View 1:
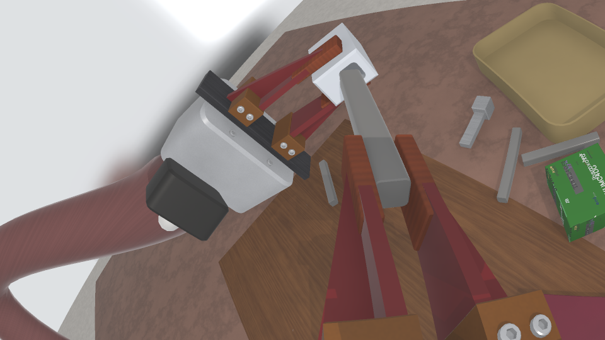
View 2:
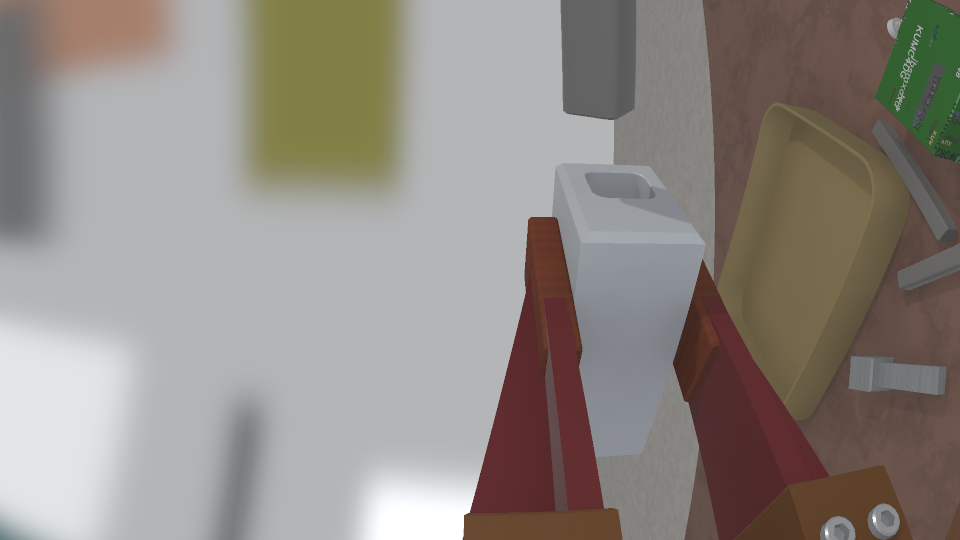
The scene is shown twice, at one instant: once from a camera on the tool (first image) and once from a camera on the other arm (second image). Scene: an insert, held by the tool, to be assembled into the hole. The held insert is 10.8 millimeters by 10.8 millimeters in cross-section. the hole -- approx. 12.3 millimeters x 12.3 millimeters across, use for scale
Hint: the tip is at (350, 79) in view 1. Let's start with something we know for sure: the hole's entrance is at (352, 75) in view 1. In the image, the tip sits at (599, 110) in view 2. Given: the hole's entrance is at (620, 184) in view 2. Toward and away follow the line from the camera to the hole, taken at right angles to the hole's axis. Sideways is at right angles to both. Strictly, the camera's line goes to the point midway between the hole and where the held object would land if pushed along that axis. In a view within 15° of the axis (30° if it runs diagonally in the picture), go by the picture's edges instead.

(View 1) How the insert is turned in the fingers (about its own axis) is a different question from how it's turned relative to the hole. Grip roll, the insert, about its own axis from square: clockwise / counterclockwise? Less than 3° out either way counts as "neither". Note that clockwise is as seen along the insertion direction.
counterclockwise
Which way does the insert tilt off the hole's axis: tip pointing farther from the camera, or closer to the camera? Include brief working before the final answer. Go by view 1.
Tip at (350, 79)
50 mm back along its center line: (367, 125)
If it were straight, that would be at (369, 132)
The difference has a component of 7.6 px closer to the camera
At about 2.1 px/mm, that's 7.6 / 2.1 = 3.6 mm
Its tail end leans asin(3.6 / 50) = 4° that way, so its tip points farther from the camera
So: farther
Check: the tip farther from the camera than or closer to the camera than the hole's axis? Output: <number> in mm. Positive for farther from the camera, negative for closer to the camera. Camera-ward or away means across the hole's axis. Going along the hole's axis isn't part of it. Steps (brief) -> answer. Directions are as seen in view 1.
View 1: tip at (350, 79), hole at (352, 75)
View 2: tip at (599, 110), hole at (620, 184)
Let g be the gap along the axis, d the offset away from view 1's camera, and s the offset to the right in view 1
s ≈ -2.0 mm
In view 1 it looks 1.6 mm out along the axis: 0.43 g + 0.9 d + 0.01 s = 1.6
In view 2 it looks 12.6 mm out along the axis: 0.92 g - 0.01 d + 0.39 s = 12.6
Solving: g = 14.5 mm, d = -5.1 mm
So: -5.1
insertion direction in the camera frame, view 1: [-0.03, -0.65, 0.76]
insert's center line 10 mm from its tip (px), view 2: (599, 55)
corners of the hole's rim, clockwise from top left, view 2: (583, 170), (641, 172), (659, 198), (595, 197)
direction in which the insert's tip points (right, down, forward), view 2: [0.06, 0.85, 0.52]
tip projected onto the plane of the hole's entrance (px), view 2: (592, 183)
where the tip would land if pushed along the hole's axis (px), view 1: (346, 68)
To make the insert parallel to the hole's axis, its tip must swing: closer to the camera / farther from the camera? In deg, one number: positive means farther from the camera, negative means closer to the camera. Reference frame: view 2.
+1
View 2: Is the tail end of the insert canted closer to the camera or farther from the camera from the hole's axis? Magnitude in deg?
1° farther
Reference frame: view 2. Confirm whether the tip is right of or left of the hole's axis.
left
